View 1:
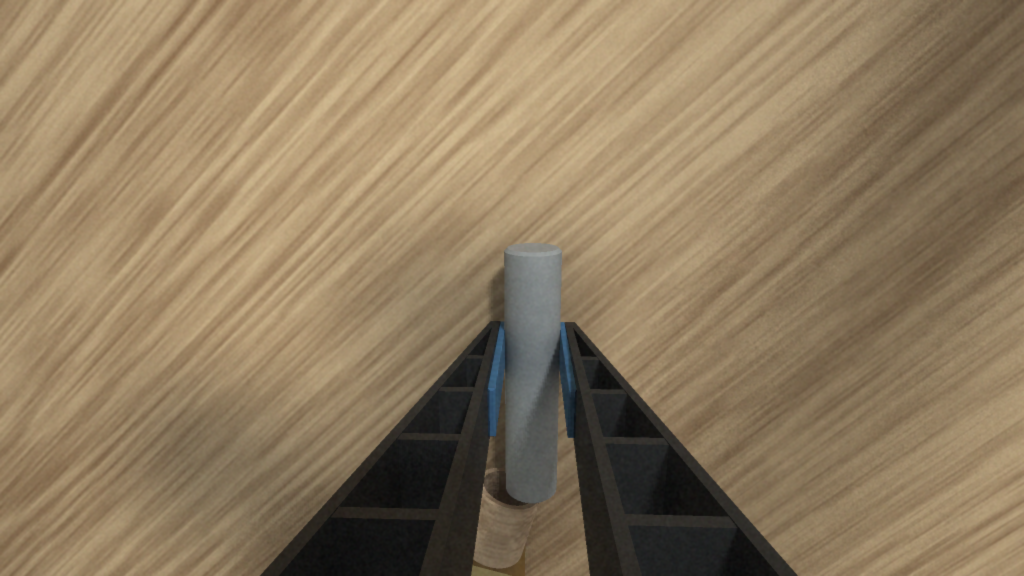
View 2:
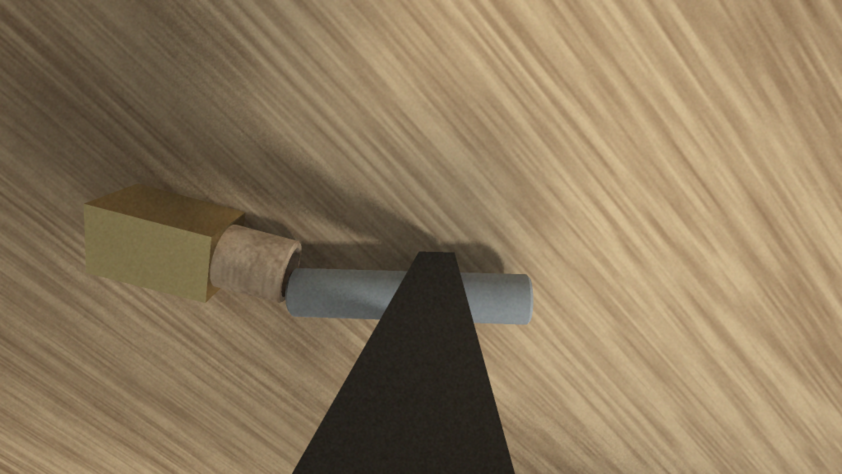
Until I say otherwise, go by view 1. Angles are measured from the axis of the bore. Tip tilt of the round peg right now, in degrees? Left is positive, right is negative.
-15°
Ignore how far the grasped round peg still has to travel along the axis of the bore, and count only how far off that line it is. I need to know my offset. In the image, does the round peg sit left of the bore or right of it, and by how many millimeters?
Right of it, 5.3 mm
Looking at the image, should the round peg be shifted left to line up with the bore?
Yes
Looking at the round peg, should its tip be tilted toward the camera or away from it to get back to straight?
toward
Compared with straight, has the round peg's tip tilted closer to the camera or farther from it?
Farther from the camera.
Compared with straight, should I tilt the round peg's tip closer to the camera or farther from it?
Closer to the camera.
